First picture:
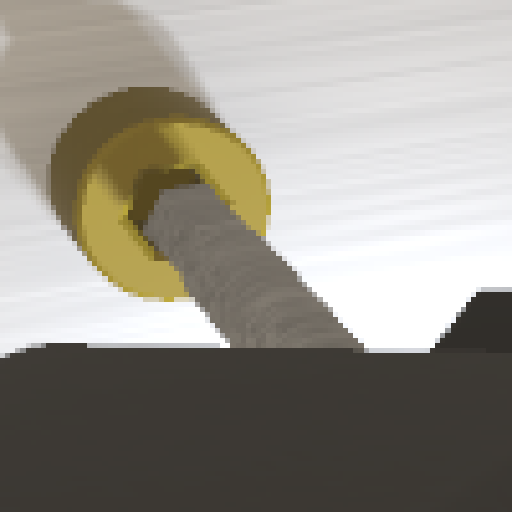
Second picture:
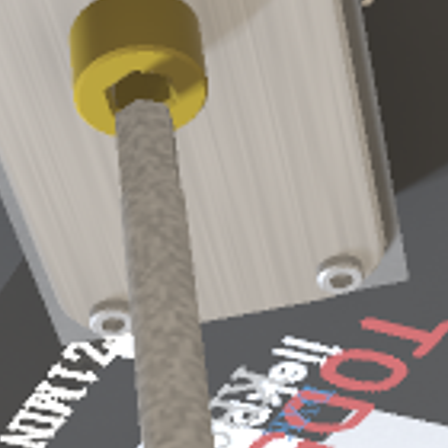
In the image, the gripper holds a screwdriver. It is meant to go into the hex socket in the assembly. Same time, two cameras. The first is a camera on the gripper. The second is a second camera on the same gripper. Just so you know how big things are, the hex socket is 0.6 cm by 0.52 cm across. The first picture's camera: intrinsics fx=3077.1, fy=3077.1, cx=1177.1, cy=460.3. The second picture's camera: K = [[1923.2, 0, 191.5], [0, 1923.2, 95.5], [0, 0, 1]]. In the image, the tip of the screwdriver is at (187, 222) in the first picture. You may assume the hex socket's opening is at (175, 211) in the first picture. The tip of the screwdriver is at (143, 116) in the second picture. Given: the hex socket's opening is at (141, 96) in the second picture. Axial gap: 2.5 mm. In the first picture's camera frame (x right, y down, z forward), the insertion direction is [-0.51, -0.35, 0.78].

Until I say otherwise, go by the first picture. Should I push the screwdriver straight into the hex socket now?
Yes. It's lined up and straight, so push it straight in.
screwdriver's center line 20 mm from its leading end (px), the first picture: (273, 320)
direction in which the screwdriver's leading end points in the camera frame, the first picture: [-0.51, -0.35, 0.79]
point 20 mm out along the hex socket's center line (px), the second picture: (159, 267)
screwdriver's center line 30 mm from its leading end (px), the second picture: (172, 388)
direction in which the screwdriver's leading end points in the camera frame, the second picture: [-0.09, -0.72, 0.69]
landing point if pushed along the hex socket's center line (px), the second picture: (141, 97)
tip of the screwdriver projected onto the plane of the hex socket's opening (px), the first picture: (177, 210)
